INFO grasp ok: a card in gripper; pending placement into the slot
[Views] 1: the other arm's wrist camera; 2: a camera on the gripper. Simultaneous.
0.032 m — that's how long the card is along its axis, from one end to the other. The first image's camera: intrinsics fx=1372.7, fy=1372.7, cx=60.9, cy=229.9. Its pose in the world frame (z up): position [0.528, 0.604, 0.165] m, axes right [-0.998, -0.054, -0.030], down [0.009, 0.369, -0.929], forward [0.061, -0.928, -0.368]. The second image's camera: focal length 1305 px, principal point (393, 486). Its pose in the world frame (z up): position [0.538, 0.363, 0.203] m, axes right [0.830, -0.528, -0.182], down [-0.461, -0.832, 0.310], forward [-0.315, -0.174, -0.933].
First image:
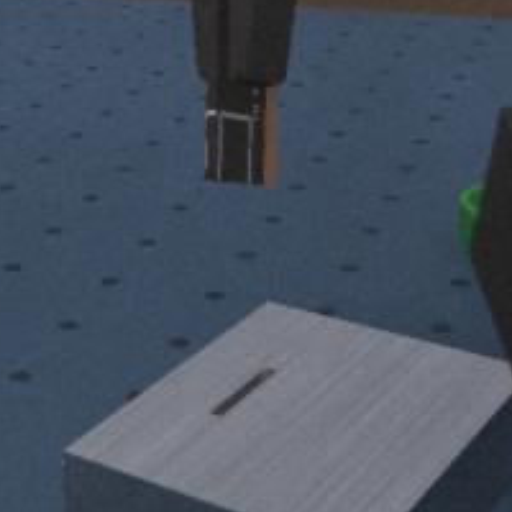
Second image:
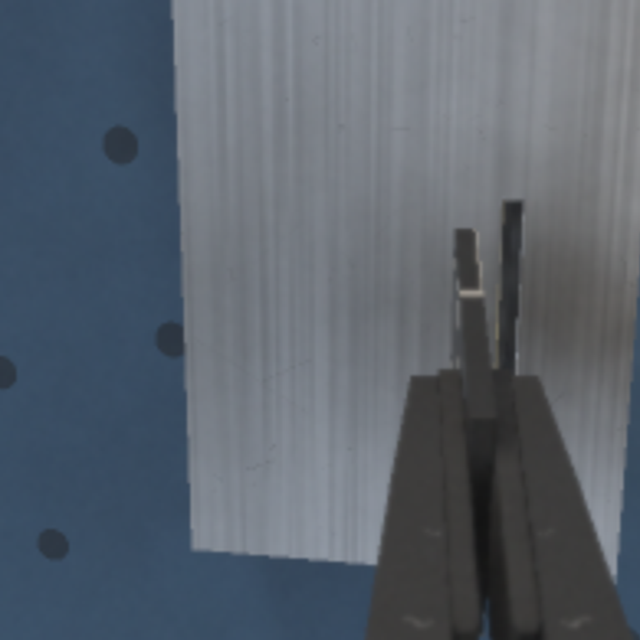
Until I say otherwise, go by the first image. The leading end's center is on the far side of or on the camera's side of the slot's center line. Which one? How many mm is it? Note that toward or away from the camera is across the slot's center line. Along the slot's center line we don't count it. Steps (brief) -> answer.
Leading end at (241, 183), slot at (244, 389)
Gap along the axis ≈ 47.4 mm
Pushed straight in, it lands at (237, 397)
Its miss has a component of 7.9 px towards the camera
Scale that way ≈ 2.28 px/mm
Offset = 7.9 / 2.28 = 3.5 mm
=> Camera's side, 3.5 mm
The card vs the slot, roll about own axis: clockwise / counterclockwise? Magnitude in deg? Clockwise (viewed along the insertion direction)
Clockwise, 1°
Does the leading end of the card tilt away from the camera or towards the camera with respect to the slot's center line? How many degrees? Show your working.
If it were straight, the card would be seen about 70° from end-on
It's seen about 92° from end-on
Its back end leans 92 - 70 = 22° away from the camera, so its leading end points towards the camera
=> Towards, 22°
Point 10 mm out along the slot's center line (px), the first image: (245, 347)
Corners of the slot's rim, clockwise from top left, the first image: (209, 412), (267, 365), (277, 368), (220, 415)
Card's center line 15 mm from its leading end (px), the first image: (243, 106)
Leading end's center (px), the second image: (461, 333)
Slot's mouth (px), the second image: (509, 291)
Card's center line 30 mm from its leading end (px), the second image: (475, 519)
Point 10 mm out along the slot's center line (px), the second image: (501, 304)
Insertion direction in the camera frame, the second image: [0.18, -0.31, 0.93]
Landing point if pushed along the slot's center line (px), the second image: (507, 264)
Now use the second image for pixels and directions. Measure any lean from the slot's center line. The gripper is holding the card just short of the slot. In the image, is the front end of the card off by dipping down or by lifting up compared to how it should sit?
up
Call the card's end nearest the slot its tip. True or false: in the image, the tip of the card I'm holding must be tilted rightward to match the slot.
True
